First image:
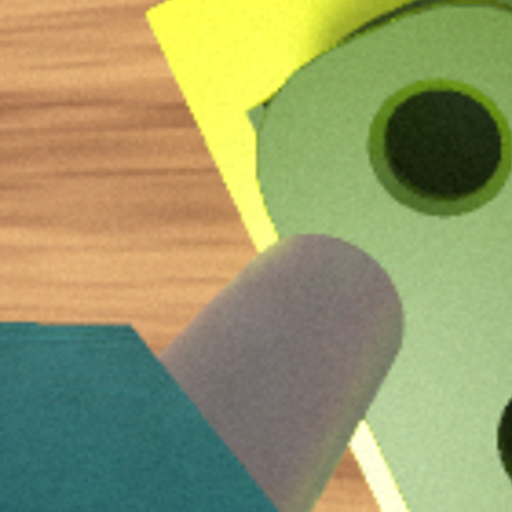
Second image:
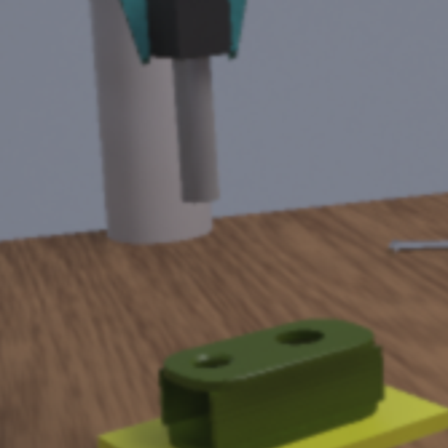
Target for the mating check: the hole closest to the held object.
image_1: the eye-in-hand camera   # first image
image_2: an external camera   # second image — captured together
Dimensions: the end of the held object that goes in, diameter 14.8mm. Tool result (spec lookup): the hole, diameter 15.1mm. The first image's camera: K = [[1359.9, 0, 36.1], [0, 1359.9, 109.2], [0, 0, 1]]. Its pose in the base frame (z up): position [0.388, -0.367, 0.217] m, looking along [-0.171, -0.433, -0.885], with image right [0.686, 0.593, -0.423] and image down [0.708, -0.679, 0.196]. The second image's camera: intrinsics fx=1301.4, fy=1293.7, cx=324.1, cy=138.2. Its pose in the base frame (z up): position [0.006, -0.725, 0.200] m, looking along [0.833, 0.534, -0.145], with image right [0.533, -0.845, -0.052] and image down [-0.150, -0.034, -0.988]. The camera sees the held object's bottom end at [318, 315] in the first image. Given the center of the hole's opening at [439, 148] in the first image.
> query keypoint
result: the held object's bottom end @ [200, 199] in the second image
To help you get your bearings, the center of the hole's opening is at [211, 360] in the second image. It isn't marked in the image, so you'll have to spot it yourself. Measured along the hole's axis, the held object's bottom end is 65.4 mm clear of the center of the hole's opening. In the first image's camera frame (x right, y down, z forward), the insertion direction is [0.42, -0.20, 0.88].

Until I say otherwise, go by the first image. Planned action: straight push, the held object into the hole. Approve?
Yes. It's lined up and straight, so push it straight in.
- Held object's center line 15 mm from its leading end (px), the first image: [270, 379]
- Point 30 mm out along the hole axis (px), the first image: [395, 208]
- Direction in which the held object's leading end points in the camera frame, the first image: [0.43, -0.19, 0.88]
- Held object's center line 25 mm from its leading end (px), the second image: [196, 136]
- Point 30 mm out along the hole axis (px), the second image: [206, 287]
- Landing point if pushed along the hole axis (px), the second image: [211, 360]
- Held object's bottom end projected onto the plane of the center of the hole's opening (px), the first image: [439, 148]
